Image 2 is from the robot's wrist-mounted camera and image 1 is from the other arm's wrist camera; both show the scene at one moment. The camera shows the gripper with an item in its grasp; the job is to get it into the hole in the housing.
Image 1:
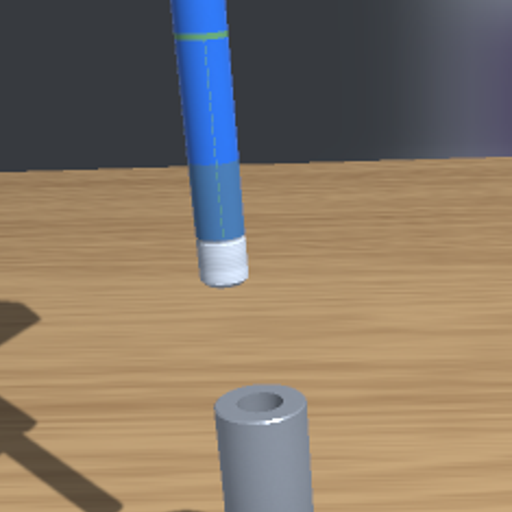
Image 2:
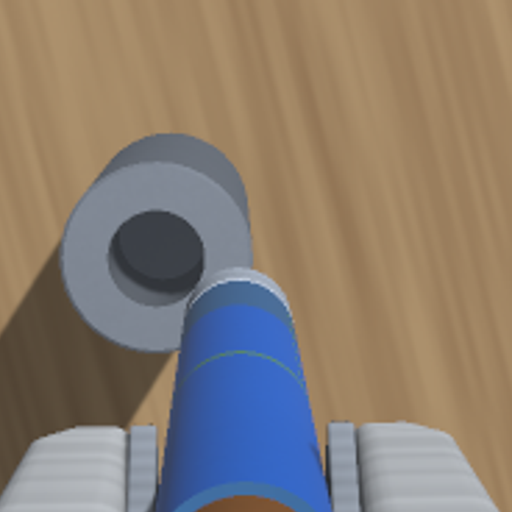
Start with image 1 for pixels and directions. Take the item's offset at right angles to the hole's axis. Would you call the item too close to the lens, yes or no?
Yes
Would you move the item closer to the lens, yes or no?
No
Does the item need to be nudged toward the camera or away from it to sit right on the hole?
Away from it
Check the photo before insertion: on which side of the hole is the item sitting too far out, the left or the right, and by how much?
The left, 4.9 mm
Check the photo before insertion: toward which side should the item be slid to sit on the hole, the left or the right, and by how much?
The right, 4.9 mm
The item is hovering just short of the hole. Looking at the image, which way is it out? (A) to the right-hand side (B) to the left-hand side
B
